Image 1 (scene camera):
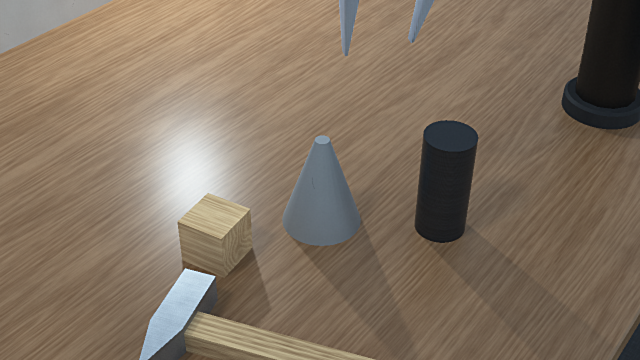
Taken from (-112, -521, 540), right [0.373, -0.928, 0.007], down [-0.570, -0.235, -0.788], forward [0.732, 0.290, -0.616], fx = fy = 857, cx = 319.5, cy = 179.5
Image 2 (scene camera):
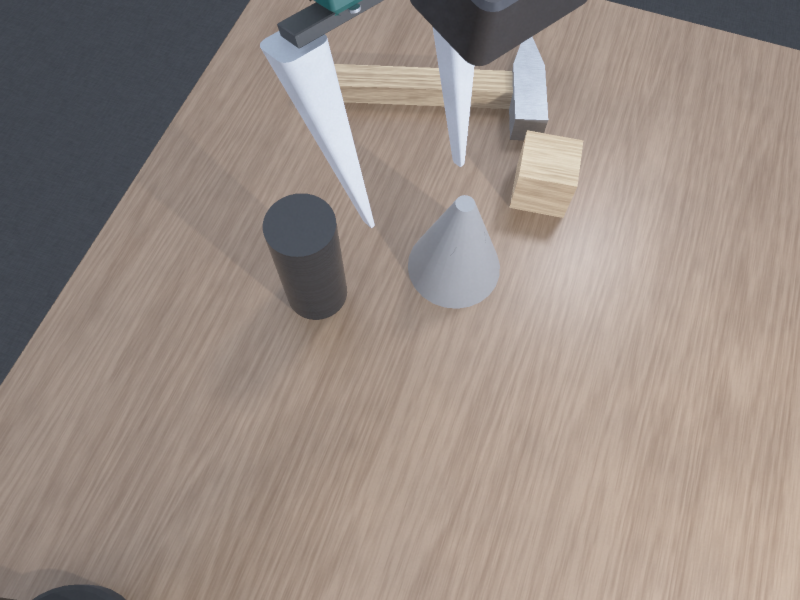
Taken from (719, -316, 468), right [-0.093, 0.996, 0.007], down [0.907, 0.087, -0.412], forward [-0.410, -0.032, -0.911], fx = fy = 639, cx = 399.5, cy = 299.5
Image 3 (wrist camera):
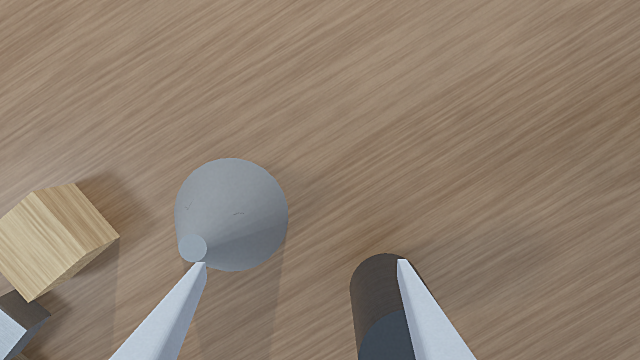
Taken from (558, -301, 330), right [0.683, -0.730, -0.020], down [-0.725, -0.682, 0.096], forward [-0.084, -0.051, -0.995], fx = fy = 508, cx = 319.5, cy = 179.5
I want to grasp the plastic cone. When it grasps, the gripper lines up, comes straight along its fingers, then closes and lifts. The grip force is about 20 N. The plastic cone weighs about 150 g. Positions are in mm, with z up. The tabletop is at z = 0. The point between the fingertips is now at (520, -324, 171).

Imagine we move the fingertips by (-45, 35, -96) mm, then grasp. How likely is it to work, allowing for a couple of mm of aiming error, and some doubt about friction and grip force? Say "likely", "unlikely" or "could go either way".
likely

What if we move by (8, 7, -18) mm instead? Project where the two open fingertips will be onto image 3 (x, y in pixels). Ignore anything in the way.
(218, 227) and (391, 224)

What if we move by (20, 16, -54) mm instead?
(241, 176) and (387, 173)

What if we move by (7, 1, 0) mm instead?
(217, 253) and (409, 249)

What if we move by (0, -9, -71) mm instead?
(258, 241) and (390, 239)

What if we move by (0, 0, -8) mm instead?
(212, 263) and (393, 260)

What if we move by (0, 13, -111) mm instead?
(238, 197) and (352, 195)

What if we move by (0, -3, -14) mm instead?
(222, 265) and (398, 262)
